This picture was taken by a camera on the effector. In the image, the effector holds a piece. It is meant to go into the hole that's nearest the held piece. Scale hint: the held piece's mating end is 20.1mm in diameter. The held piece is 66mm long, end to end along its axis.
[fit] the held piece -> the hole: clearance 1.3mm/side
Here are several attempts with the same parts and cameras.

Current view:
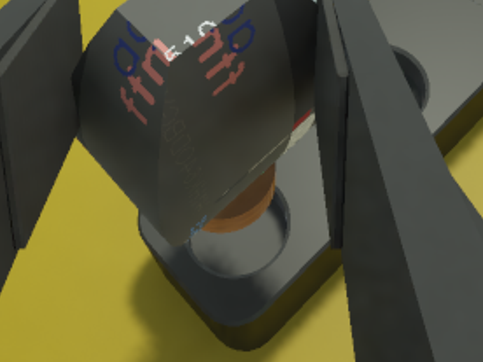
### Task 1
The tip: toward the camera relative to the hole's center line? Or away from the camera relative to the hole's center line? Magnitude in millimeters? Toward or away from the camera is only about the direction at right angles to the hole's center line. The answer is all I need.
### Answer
1.9 mm toward
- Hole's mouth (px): [236, 221]
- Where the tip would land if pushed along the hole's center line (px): [235, 230]
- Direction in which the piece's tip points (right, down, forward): [0.00, 0.58, 0.82]

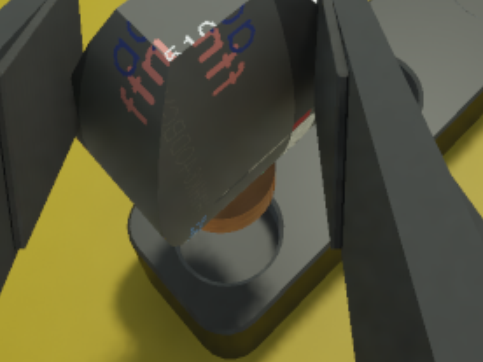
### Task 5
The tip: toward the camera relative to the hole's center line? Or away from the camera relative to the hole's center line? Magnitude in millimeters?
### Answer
0.0 mm
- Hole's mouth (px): [228, 228]
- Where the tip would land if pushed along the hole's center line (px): [228, 228]
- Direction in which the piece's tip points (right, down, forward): [0.00, 0.58, 0.82]

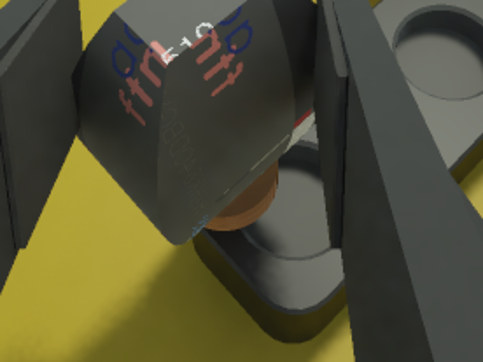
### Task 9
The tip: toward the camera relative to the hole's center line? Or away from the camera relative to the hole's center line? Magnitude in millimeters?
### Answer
1.7 mm away
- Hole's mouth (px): [294, 197]
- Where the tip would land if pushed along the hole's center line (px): [227, 191]
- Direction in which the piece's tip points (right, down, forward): [0.01, 0.57, 0.82]

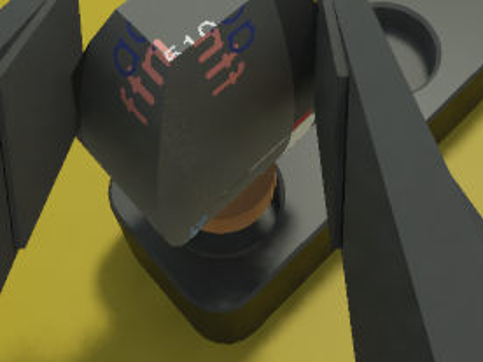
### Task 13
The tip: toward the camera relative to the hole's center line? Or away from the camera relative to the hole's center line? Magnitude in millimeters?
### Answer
0.8 mm away
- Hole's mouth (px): [222, 194]
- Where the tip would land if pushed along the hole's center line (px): [223, 190]
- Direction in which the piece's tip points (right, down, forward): [0.00, 0.58, 0.82]

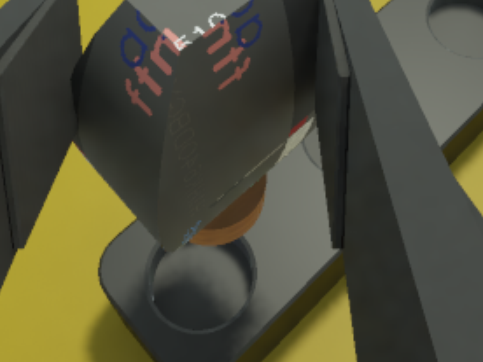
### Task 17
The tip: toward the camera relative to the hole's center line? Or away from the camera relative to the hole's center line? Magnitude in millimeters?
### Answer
4.4 mm away
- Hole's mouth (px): [200, 273]
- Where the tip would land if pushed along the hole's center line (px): [218, 247]
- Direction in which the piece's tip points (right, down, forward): [-0.05, 0.62, 0.78]

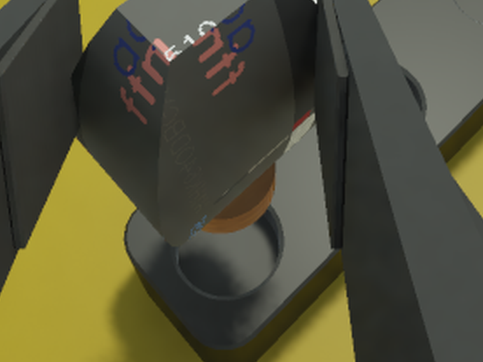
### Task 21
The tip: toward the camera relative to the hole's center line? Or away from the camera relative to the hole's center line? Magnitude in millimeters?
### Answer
3.1 mm away
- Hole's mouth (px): [227, 240]
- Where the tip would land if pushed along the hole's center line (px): [228, 226]
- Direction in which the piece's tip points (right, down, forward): [0.00, 0.58, 0.82]
